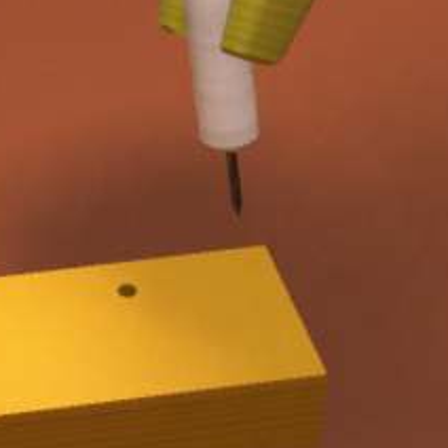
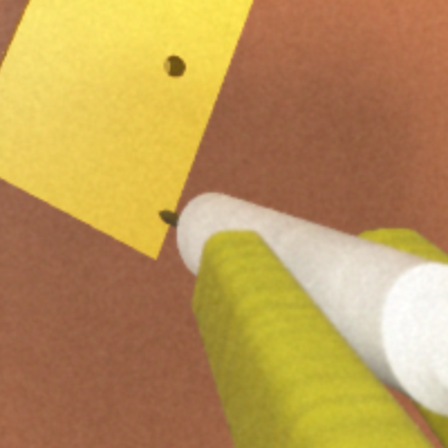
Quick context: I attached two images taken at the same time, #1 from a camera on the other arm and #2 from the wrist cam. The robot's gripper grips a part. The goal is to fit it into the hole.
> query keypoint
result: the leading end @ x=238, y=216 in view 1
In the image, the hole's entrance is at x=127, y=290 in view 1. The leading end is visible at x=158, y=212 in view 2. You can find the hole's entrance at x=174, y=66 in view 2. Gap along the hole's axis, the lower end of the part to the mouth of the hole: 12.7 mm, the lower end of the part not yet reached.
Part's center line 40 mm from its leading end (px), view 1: x=215, y=17
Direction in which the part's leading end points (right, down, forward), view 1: [0.19, 0.91, 0.37]
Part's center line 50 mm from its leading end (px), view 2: x=414, y=324
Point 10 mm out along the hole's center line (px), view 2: x=190, y=67
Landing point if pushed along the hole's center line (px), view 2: x=140, y=196
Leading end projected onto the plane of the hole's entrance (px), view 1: x=235, y=268

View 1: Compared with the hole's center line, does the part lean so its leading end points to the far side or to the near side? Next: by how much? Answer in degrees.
Near side, 7.8°

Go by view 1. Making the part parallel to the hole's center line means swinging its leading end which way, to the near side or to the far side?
Far side

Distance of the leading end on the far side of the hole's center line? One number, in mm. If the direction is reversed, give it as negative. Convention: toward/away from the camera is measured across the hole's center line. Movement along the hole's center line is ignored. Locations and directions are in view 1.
8.2

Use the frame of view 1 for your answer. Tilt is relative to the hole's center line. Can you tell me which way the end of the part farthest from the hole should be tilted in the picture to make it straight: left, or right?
Right

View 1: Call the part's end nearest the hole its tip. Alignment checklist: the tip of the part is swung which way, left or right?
right

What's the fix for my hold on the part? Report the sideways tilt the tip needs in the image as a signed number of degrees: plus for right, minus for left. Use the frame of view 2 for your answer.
11.3°

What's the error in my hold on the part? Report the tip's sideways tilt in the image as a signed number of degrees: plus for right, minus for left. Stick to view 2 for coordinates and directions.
-11.3°
